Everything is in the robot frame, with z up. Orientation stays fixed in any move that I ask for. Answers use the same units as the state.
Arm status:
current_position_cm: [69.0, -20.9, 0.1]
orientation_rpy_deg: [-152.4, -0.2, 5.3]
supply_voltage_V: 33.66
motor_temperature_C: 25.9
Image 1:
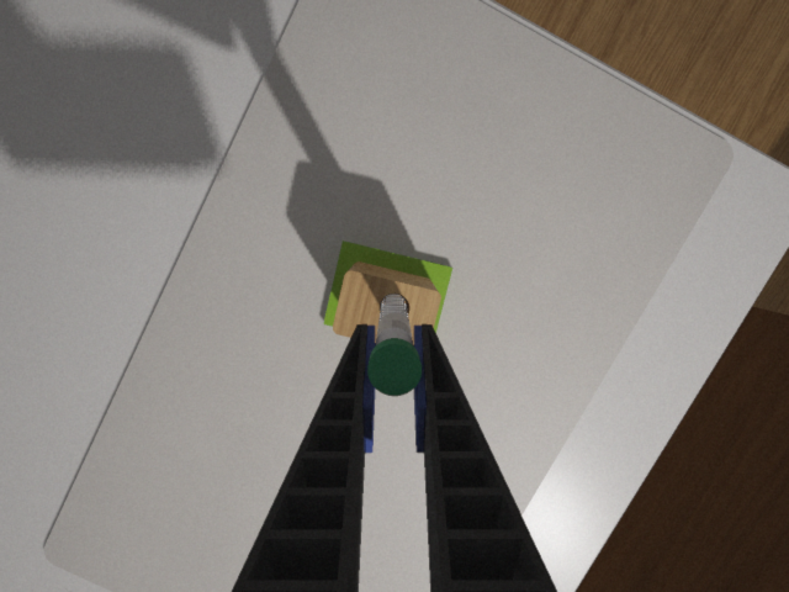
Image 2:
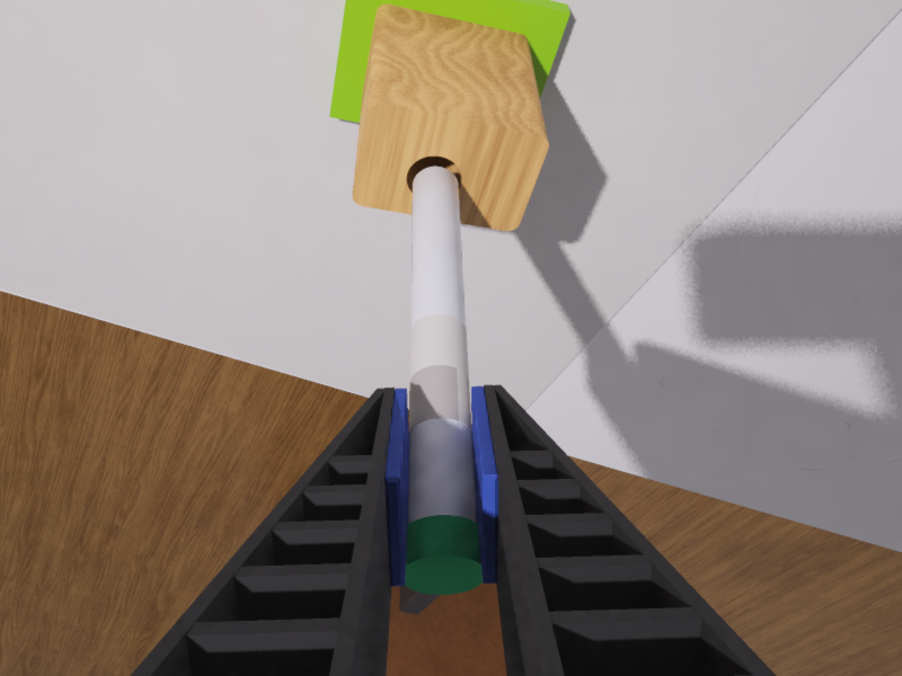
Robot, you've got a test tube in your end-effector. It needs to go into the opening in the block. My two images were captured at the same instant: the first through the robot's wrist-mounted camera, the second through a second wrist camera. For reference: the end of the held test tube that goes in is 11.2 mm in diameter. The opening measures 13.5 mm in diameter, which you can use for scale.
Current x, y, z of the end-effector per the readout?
[69.0, -20.9, 0.1]
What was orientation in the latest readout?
[-152.4, -0.2, 5.3]
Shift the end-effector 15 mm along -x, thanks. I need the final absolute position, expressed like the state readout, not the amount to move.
[67.5, -20.9, 0.1]
